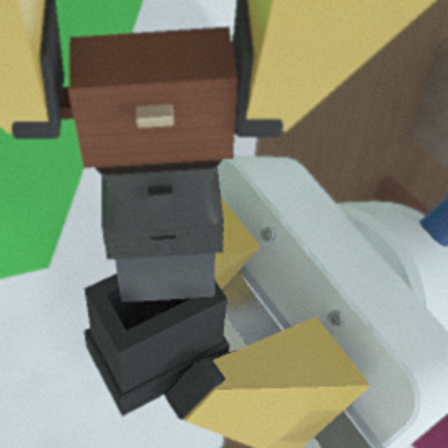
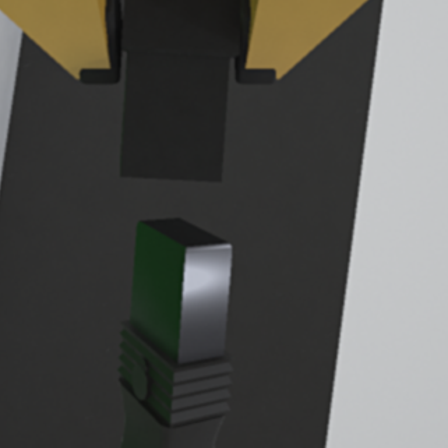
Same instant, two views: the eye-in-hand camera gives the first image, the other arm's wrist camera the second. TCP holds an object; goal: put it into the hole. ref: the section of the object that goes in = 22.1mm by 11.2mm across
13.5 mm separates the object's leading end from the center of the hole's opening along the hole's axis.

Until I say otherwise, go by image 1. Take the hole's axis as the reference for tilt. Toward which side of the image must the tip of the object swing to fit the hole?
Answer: Left
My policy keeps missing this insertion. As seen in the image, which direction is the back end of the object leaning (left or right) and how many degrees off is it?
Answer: Left, 2 degrees
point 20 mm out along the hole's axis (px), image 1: (154, 252)
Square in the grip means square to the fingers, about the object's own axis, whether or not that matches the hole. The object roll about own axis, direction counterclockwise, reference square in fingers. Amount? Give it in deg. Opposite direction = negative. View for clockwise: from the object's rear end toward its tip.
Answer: +2
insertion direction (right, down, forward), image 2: [0.07, -1.00, -0.01]
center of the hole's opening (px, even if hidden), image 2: (166, 167)
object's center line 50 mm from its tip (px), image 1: (158, 157)
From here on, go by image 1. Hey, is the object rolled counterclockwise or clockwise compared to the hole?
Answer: clockwise
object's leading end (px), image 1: (166, 279)
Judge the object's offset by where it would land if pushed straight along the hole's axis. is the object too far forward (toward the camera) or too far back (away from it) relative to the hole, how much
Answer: too far forward, 3.4 mm
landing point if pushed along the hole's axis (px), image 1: (166, 305)
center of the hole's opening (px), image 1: (155, 293)
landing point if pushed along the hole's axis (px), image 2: (186, 169)
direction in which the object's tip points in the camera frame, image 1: [0.06, 0.63, 0.78]
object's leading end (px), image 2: (182, 231)
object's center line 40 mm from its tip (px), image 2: (169, 410)
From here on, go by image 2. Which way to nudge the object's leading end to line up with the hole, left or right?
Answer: left
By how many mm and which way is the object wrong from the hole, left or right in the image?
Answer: 4.5 mm right
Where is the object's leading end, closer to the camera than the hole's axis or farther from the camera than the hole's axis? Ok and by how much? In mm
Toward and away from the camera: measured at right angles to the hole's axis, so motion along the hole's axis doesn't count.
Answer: closer, 0.6 mm
